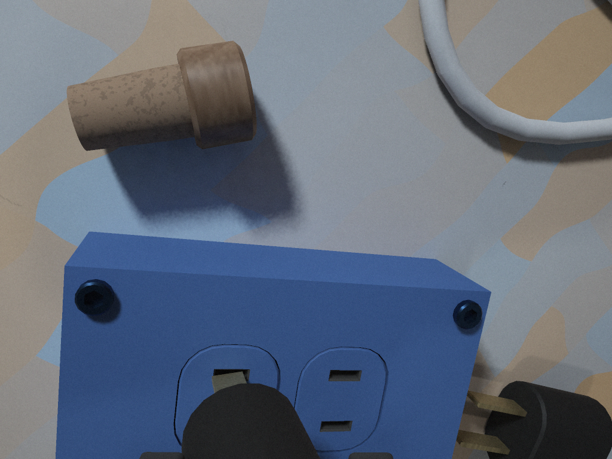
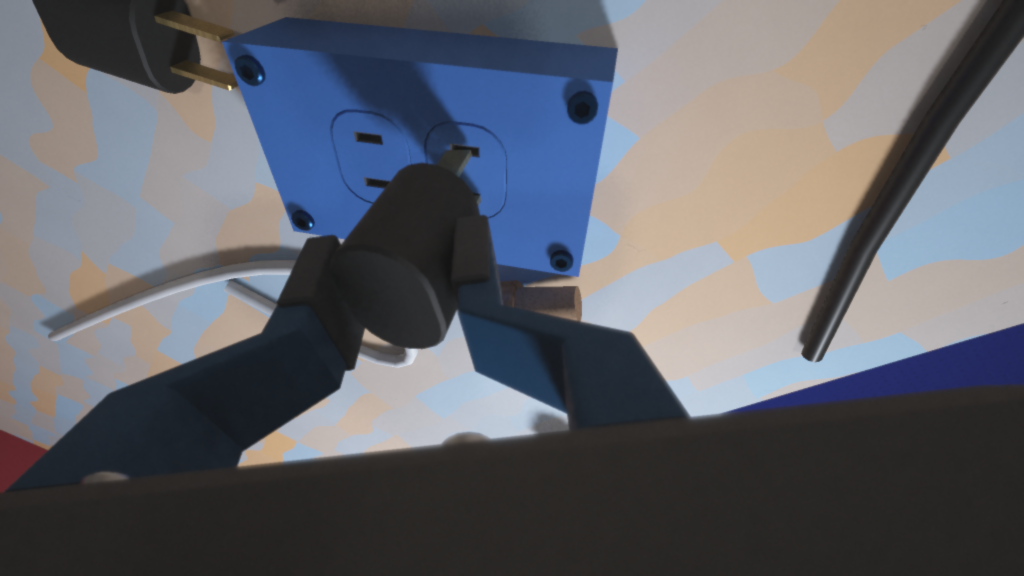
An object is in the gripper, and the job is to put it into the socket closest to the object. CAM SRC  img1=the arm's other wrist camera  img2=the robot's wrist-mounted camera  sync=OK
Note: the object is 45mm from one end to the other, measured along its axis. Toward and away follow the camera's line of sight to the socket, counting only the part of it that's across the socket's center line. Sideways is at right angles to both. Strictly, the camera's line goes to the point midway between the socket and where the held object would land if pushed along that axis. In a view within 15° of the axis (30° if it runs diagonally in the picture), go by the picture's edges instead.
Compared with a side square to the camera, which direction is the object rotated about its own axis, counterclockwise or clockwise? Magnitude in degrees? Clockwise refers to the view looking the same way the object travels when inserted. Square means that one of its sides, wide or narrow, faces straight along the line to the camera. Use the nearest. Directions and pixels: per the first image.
Clockwise, 11°

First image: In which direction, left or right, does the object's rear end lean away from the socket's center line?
Right

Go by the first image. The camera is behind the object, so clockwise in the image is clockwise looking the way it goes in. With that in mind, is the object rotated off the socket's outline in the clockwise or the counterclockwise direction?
It's rotated off in the counterclockwise direction.

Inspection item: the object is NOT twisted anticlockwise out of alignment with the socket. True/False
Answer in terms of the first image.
False

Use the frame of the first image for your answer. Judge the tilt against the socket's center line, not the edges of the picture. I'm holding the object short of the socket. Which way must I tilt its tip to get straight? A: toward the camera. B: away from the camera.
A

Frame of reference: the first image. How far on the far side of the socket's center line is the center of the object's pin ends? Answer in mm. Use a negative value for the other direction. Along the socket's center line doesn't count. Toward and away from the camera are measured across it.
0.0
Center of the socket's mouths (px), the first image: (228, 402)
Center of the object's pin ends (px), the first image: (228, 404)
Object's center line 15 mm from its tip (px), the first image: (239, 446)
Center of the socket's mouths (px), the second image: (465, 174)
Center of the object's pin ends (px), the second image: (465, 175)
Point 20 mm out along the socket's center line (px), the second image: (440, 216)
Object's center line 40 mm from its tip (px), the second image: (400, 285)
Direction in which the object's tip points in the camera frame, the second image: [0.24, -0.71, 0.66]
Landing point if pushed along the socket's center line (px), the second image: (465, 174)
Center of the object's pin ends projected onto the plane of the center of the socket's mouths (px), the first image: (228, 402)
